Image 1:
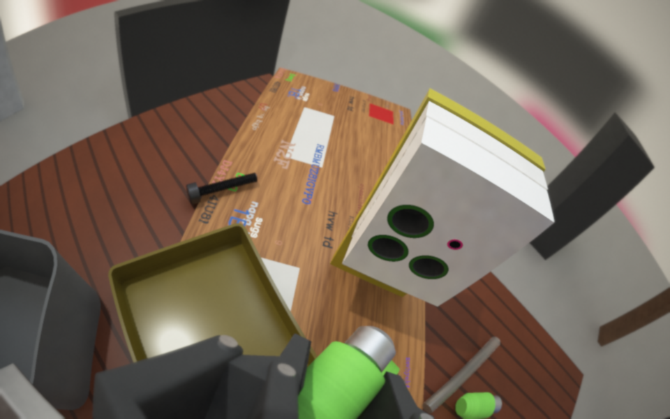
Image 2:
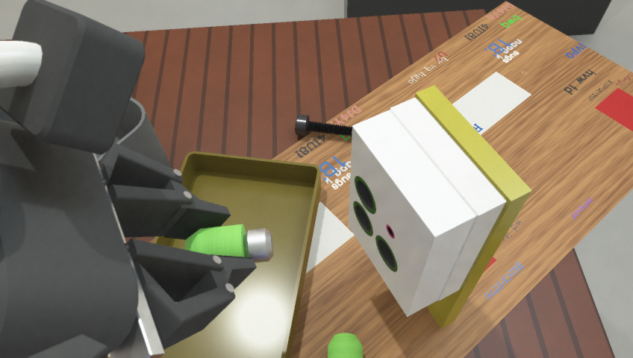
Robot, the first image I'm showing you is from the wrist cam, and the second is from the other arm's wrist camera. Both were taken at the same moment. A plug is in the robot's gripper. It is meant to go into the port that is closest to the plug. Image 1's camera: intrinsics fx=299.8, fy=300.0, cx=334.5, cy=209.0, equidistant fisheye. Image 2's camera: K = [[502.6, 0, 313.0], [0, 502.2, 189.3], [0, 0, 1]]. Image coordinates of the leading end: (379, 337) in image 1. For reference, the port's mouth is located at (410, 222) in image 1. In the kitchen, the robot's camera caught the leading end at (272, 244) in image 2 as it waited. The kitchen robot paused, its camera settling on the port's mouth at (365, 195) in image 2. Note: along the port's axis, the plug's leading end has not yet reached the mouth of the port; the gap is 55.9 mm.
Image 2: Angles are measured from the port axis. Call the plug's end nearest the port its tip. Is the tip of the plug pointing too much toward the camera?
Yes
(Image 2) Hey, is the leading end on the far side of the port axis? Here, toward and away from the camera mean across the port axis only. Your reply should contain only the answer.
Yes
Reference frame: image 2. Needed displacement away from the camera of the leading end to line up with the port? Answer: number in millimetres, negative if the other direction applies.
-2.3
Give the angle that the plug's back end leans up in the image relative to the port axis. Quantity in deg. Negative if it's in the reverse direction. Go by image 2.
+18.8
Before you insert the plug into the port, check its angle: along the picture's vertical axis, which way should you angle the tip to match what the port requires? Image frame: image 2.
Up
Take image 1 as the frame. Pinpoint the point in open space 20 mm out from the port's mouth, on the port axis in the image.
(402, 256)
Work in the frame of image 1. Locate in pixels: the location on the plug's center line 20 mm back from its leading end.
(345, 377)
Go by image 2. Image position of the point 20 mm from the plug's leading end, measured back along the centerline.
(233, 248)
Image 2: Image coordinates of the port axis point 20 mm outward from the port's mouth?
(332, 210)
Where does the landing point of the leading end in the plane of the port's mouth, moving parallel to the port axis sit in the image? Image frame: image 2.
(366, 200)
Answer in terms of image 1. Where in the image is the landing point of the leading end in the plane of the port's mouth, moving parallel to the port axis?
(409, 227)
